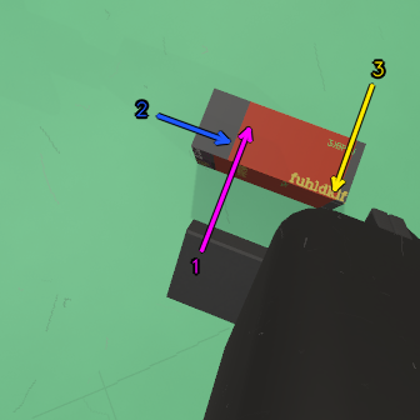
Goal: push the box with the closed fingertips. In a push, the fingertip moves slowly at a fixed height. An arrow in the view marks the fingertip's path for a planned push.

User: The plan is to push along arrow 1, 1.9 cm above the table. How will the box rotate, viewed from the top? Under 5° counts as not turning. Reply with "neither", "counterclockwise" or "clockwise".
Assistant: clockwise
